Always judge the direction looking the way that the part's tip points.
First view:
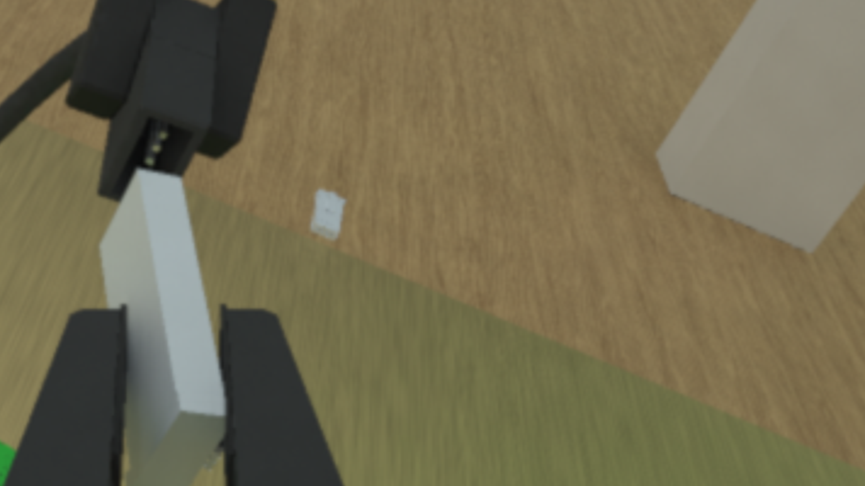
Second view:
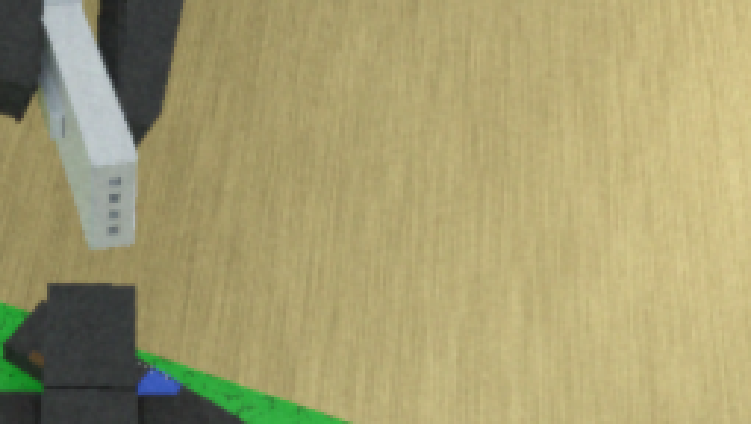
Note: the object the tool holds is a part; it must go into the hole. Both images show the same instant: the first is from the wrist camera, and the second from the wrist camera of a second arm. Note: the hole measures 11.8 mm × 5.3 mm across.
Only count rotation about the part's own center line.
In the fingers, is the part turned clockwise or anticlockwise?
clockwise
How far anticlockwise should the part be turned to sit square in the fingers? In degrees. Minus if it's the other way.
22
